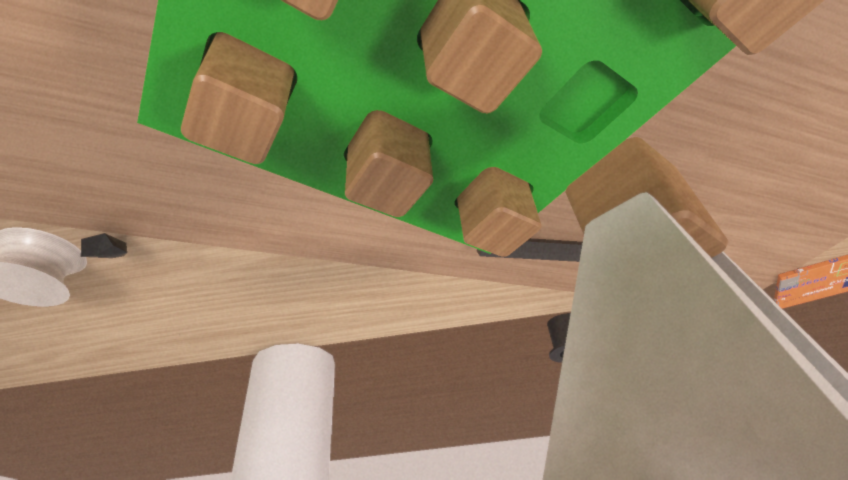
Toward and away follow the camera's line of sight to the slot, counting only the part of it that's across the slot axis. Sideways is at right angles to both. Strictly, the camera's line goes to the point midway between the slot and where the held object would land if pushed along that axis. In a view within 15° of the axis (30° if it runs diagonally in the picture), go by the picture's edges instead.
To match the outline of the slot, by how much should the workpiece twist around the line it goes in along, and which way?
Anticlockwise, 3.9°.
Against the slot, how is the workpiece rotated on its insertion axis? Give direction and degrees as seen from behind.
Clockwise 3.9°
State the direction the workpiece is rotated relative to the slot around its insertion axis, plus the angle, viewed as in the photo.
clockwise, 3.9°
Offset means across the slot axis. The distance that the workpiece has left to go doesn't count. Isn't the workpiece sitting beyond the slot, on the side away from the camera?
No
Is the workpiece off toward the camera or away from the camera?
toward the camera
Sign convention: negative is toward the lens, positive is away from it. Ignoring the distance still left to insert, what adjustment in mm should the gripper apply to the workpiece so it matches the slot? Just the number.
4.7
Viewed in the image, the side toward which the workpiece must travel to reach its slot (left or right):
Right
